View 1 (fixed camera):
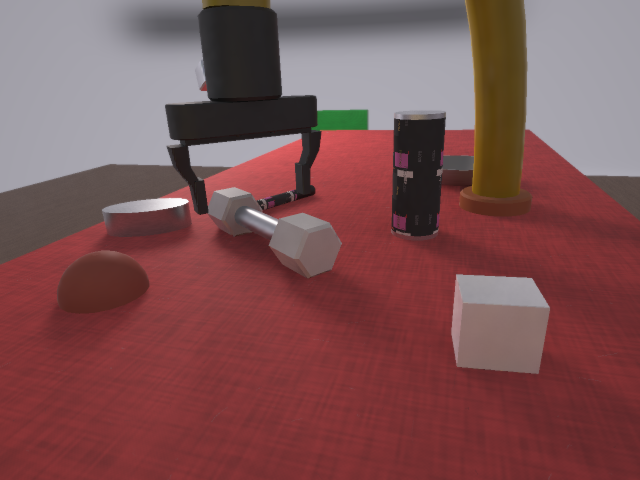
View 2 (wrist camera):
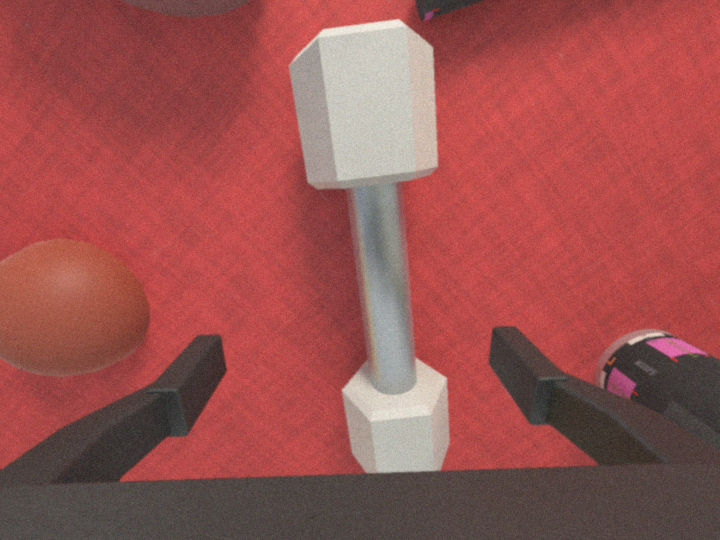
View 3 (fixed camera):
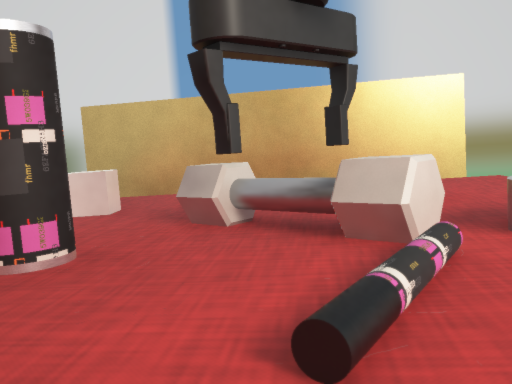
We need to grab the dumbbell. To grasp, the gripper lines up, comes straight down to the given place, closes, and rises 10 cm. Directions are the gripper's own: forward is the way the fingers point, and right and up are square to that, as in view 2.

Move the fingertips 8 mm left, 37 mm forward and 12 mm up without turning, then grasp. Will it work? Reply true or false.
true

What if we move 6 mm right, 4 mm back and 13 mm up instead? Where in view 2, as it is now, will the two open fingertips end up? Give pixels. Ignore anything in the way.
(230, 328) and (513, 320)

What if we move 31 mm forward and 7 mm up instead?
(247, 305) and (464, 299)

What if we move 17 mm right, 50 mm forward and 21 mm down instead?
(295, 335) and (478, 330)

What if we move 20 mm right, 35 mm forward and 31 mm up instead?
(288, 251) and (509, 246)
